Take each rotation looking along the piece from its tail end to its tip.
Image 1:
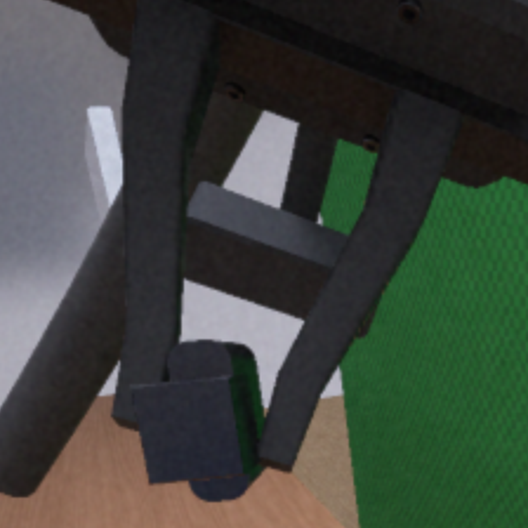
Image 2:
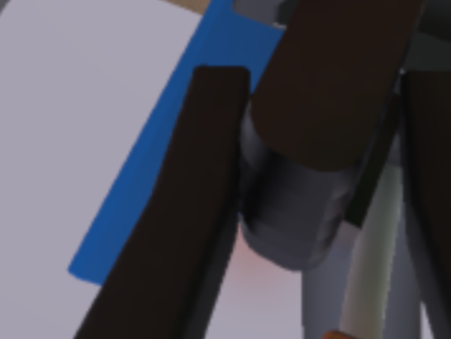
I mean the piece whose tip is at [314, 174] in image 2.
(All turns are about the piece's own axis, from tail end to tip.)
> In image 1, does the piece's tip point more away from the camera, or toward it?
Toward

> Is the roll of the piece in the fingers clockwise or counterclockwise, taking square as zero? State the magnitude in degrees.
Clockwise, 23 deg
